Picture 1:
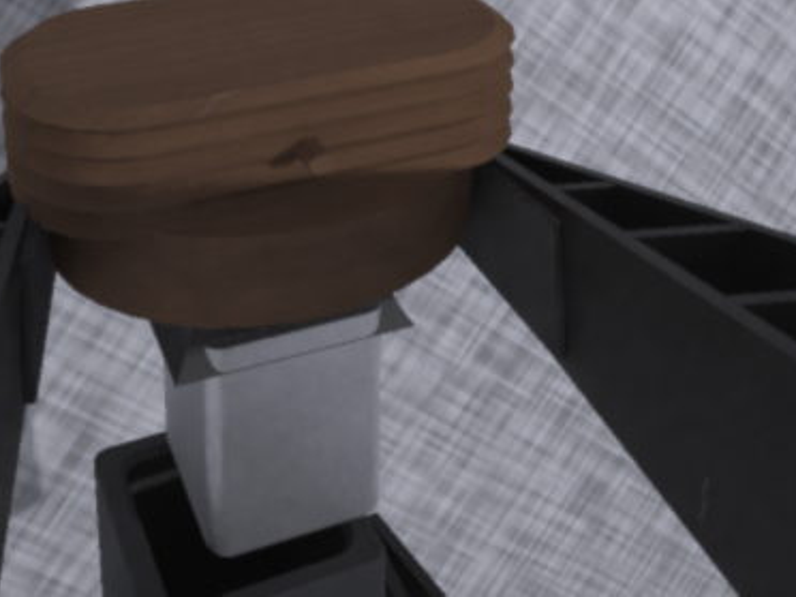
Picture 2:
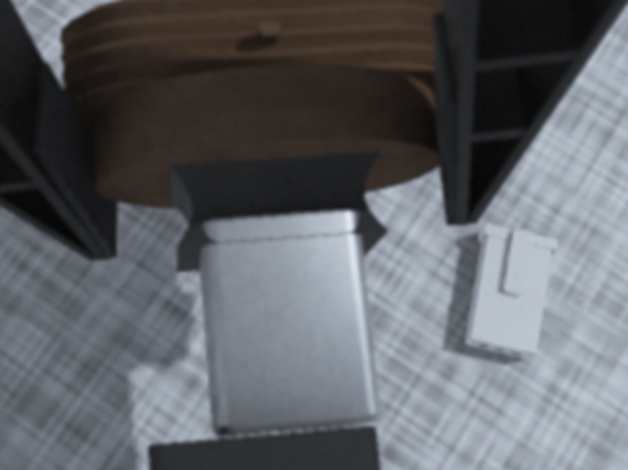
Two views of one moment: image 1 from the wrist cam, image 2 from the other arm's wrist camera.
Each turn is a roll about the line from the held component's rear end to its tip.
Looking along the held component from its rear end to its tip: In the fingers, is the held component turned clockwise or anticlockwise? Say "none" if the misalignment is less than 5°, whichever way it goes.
anticlockwise
